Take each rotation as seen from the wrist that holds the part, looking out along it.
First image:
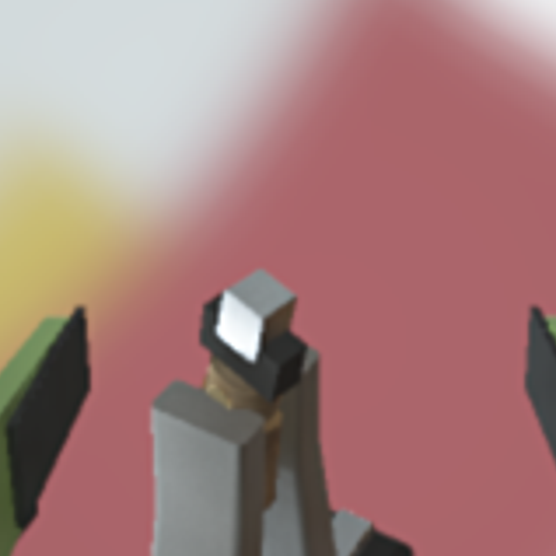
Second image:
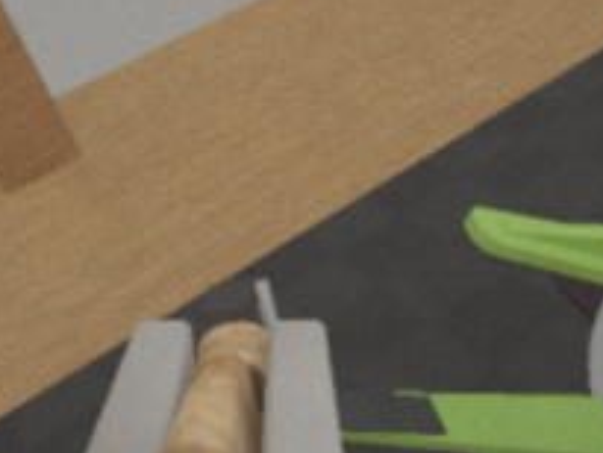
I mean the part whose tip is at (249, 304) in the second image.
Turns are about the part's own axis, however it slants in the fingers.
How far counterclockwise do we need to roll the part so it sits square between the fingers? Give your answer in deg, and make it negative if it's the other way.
-12
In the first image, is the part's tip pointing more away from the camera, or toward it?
Toward
